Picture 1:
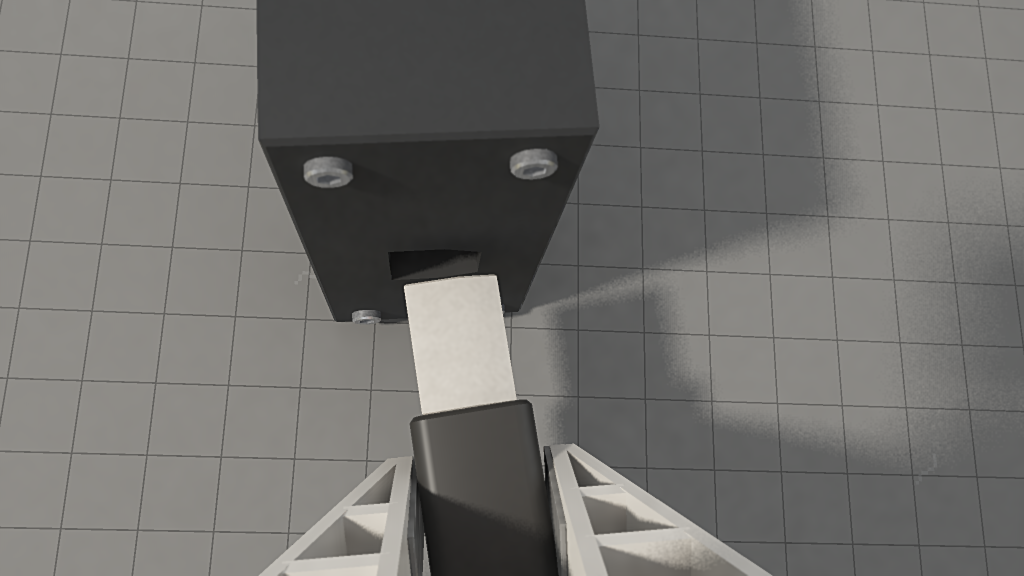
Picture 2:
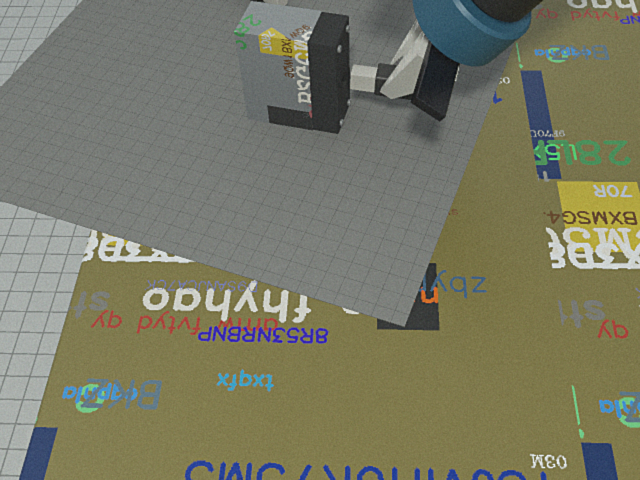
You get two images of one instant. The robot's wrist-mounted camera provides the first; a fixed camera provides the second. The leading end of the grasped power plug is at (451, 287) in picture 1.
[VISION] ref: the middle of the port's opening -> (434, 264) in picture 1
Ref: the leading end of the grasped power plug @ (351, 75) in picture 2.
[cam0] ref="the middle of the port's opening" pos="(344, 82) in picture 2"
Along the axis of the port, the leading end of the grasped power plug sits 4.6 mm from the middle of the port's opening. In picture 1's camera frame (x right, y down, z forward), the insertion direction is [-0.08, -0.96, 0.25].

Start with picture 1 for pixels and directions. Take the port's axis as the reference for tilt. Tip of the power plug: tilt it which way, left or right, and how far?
5° to the right
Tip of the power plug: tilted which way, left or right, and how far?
5° to the left
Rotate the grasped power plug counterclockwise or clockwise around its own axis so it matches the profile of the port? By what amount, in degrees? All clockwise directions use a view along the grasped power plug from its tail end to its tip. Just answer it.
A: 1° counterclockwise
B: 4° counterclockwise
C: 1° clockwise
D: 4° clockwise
D
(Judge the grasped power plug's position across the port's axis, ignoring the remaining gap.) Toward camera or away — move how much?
5 mm away from the camera.
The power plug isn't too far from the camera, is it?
No, it isn't.
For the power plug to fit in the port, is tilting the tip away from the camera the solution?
Yes
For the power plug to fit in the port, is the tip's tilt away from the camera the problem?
No
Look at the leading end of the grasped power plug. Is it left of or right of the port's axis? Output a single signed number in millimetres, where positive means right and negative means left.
2
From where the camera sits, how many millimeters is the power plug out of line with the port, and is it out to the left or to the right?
2 mm, to the right
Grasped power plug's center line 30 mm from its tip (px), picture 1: (489, 532)
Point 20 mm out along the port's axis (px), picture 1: (444, 417)
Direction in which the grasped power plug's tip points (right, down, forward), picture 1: [-0.16, -0.97, 0.19]
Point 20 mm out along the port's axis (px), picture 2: (374, 87)
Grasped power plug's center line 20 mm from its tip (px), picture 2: (383, 79)
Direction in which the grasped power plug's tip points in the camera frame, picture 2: [-0.98, -0.16, 0.11]
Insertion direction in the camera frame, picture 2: [-0.96, -0.19, 0.20]
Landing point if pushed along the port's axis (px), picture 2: (344, 74)
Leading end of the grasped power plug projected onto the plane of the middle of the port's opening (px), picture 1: (449, 253)
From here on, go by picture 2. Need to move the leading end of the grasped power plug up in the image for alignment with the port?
No
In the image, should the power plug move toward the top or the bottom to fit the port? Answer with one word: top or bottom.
bottom
